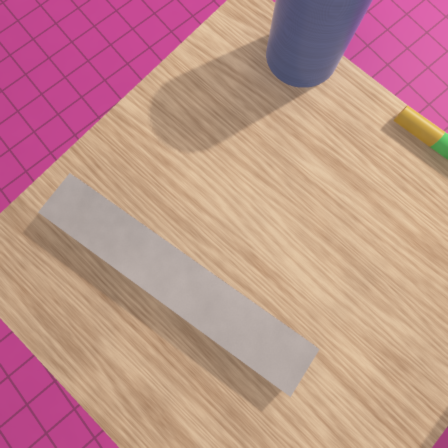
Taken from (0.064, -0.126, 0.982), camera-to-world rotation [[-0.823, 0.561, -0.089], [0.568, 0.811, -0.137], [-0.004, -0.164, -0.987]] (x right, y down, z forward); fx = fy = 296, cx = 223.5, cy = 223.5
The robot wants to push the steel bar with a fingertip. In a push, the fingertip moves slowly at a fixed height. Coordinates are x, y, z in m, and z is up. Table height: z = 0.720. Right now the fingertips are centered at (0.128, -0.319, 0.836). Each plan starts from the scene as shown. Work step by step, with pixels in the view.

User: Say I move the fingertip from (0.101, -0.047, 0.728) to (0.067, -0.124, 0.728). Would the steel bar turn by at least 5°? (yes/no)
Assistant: Center of mass: (175, 277)
Path: (242, 382) to (224, 277)
Looking along the push, its line passes 0.040 m right of the center of mass.
Pushing on the right turns it counterclockwise.
Answer: yes

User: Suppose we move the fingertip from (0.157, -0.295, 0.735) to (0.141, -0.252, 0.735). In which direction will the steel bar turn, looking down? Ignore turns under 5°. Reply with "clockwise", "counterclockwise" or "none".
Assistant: Center of mass: (175, 277)
Path: (27, 172) to (67, 201)
The line of the push goes through the center of mass.
That leaves almost no lever to turn it.
Answer: none
